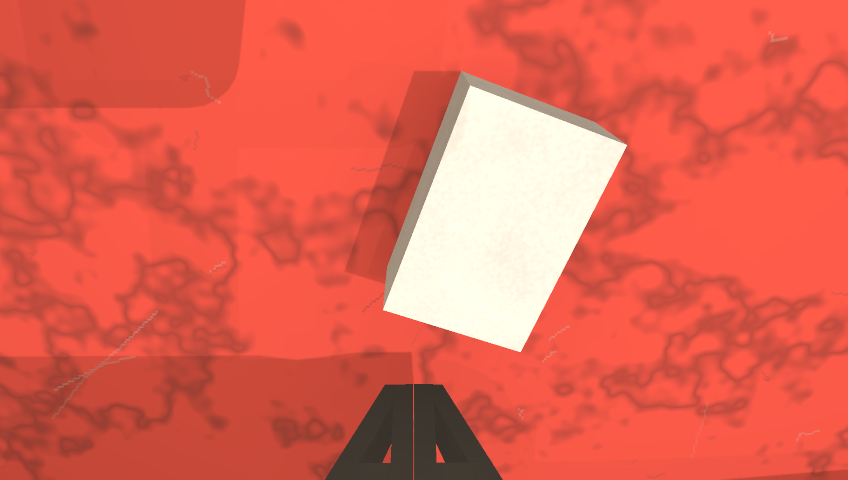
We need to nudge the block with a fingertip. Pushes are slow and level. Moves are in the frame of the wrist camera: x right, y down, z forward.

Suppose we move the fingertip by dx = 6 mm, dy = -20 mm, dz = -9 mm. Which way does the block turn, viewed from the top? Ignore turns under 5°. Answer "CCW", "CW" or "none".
none

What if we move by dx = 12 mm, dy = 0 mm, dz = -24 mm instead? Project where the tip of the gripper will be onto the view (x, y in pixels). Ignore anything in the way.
[493, 448]
